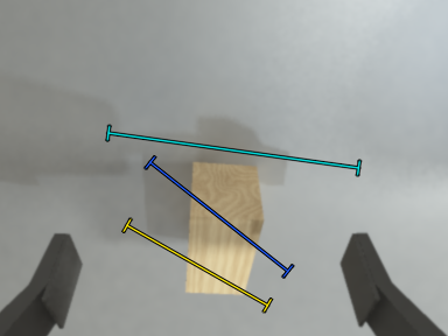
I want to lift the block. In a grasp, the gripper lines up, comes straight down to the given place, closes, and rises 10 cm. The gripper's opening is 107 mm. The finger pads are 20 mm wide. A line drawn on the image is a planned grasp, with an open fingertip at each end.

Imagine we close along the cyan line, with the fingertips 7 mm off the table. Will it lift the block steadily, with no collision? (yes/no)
no
